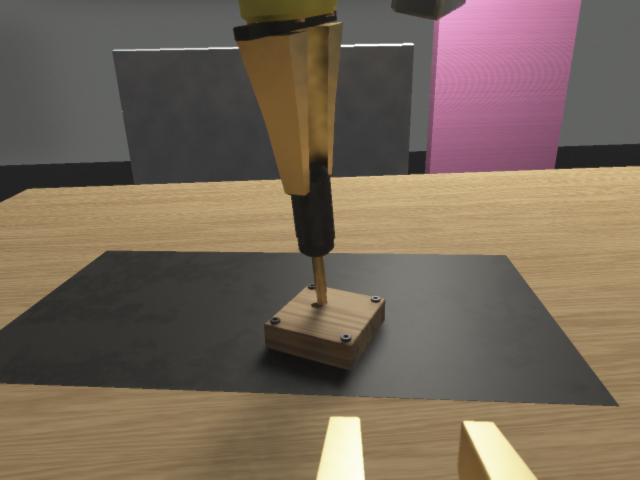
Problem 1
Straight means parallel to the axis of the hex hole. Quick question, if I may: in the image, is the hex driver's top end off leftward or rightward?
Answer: It is off 4° leftward.

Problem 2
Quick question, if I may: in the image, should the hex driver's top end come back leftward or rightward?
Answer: It should come back 4° rightward.

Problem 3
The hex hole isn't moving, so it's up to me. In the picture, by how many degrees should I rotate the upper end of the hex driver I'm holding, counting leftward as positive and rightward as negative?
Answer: -4°

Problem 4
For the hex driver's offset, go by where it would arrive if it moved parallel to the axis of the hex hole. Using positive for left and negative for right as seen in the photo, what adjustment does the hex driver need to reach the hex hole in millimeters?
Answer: +4 mm

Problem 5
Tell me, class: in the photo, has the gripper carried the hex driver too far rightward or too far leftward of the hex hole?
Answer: It has carried it too far rightward.

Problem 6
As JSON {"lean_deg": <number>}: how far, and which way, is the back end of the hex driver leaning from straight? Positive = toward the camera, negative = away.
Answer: {"lean_deg": 7}
